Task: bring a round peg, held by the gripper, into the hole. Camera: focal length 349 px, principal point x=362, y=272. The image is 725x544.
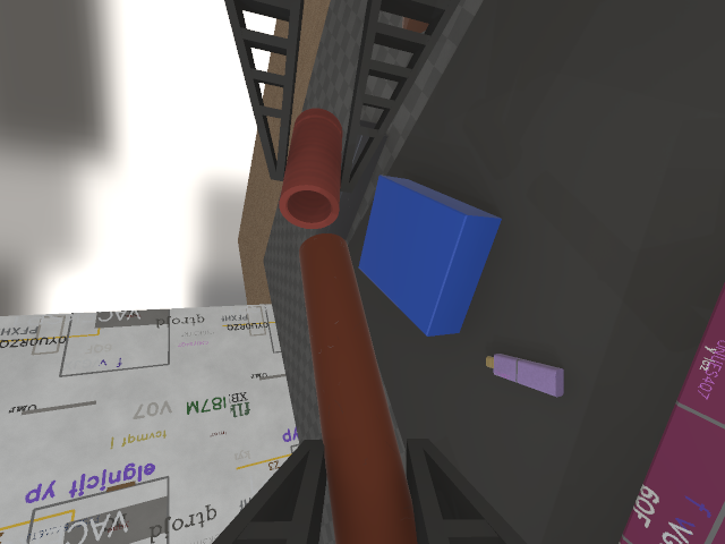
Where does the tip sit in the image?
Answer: x=323, y=251
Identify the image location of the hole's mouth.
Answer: x=309, y=208
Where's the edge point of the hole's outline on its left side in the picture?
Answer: x=287, y=205
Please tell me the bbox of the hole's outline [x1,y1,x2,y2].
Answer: [287, 191, 331, 223]
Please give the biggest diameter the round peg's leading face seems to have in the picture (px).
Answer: 49 px
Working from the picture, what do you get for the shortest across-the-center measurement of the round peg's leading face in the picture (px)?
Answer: 34 px
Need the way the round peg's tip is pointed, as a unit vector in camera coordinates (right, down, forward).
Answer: [-0.20, -0.75, 0.62]
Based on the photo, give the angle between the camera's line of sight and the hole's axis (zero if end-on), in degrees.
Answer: 44°
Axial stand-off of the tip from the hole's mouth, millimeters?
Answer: 17.0 mm
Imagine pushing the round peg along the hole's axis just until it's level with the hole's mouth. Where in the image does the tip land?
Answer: x=327, y=200
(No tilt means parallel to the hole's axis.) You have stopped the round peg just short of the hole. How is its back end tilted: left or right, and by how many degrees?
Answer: Right, 11°
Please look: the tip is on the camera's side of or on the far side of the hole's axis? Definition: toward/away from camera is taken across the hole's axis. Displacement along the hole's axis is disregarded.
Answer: camera's side
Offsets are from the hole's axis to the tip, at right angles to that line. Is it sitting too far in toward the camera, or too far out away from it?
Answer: Too far in toward the camera
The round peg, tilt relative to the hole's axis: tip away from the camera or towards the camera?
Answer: away
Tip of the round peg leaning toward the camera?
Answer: No
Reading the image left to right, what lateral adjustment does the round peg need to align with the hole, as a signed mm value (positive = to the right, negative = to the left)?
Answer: -4.4 mm
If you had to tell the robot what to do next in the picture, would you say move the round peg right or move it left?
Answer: I'd say move it left.
